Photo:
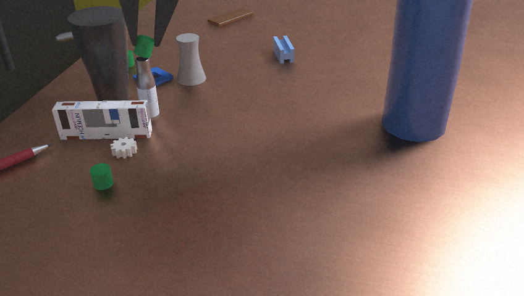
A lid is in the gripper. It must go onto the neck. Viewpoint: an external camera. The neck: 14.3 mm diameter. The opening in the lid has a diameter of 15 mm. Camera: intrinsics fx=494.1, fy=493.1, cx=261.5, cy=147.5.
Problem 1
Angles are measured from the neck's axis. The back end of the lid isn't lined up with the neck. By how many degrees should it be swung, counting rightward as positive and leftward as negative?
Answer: -22°

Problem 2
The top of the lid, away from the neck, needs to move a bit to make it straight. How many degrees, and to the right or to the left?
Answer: 22° to the left
